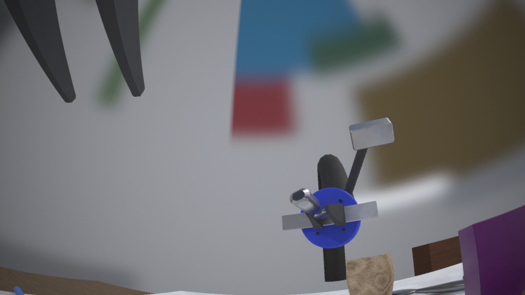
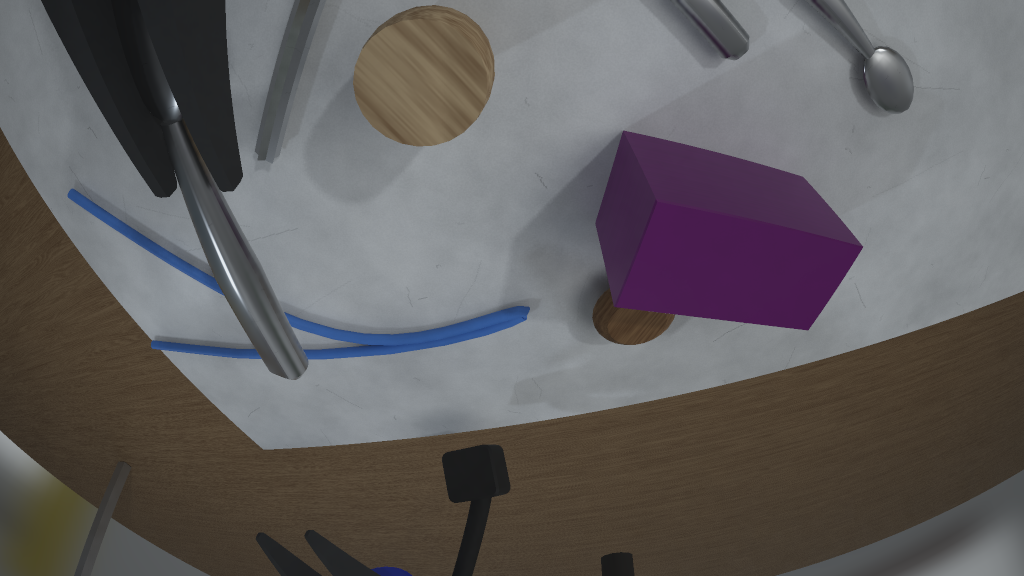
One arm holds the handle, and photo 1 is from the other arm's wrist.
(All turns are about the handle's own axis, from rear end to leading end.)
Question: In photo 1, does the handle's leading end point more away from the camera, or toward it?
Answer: Toward
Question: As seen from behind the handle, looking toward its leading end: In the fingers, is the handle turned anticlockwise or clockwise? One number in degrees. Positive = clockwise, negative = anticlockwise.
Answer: +17
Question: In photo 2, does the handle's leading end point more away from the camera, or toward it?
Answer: Away
